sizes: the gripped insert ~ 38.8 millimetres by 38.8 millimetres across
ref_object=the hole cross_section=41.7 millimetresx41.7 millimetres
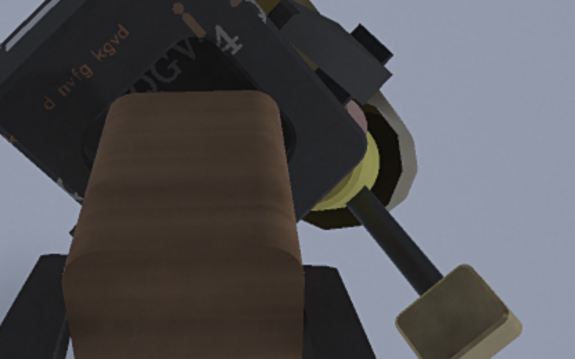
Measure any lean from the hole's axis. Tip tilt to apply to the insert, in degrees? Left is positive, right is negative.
+15°
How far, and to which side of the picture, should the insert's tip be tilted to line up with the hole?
15° to the left
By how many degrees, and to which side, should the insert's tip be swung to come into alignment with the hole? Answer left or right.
15 degrees, left
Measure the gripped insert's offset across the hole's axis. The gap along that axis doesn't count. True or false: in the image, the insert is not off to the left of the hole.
False
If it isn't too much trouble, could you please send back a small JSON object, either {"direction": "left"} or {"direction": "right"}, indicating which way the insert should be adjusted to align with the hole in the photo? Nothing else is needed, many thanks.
{"direction": "right"}
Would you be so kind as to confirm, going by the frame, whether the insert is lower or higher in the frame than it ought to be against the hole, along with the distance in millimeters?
Lower, 2.5 mm
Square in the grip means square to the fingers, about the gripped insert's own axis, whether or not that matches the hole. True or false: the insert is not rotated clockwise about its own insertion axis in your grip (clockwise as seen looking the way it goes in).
True
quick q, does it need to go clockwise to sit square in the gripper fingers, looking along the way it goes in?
yes
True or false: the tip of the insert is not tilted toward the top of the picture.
False
